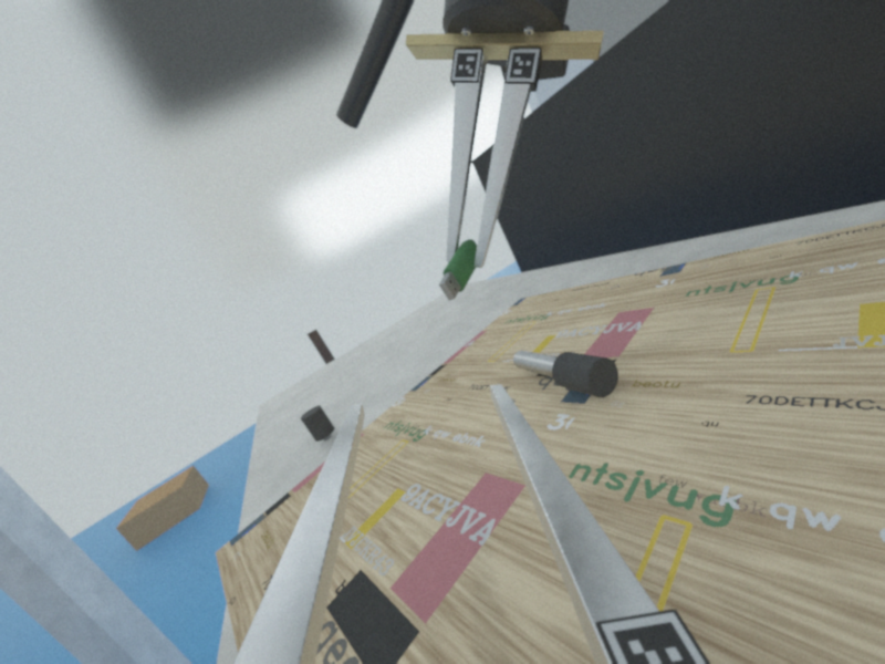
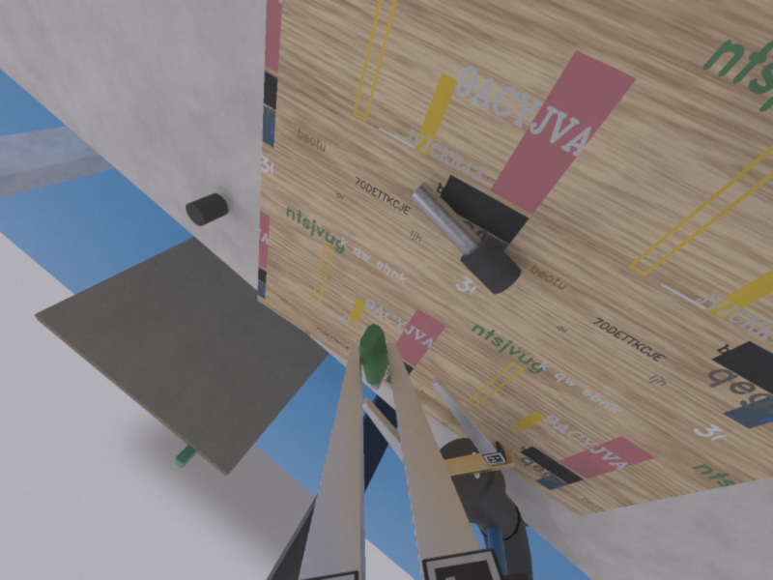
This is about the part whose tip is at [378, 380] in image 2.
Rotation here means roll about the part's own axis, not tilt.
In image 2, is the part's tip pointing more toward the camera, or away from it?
away
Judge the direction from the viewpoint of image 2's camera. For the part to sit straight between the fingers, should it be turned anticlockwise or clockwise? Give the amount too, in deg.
anticlockwise, 32 degrees
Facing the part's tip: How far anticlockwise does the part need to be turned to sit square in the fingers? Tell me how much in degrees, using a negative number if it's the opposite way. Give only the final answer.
-32
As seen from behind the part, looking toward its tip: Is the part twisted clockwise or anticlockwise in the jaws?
clockwise
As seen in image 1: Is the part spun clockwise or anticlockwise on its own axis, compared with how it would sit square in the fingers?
anticlockwise
